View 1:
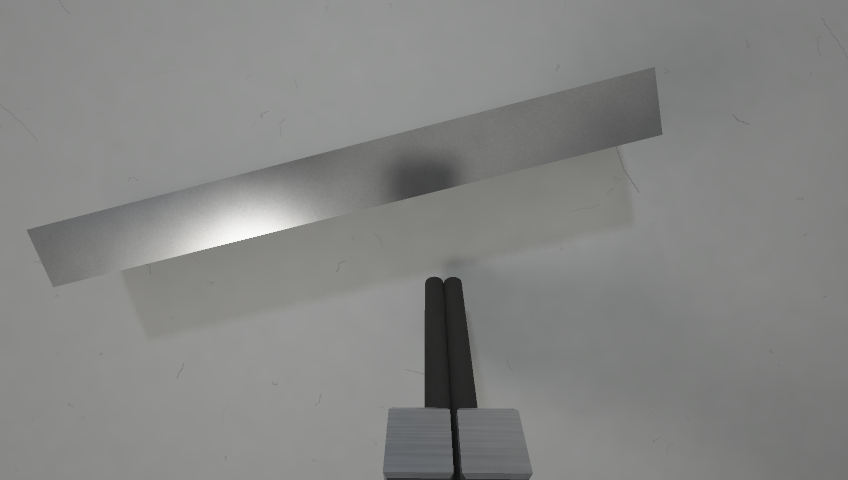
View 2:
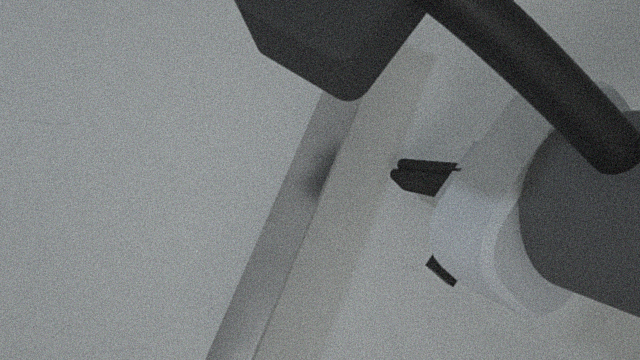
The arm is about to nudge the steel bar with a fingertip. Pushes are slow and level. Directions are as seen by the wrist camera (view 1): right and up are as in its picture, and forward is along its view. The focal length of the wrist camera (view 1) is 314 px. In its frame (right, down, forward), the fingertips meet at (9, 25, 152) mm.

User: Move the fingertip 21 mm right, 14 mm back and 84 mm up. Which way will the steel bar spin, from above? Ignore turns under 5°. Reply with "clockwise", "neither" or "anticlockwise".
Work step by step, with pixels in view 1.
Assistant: The push goes from (442, 292) to (491, 106).
In view 1, it goes mostly up.
The center of mass is at (346, 183).
The push's line passes right of the center of mass.
Pushing up, right of the center of mass, turns it counterclockwise.
Answer: anticlockwise

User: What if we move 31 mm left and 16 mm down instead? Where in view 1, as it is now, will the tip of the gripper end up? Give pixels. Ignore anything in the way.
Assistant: (379, 325)
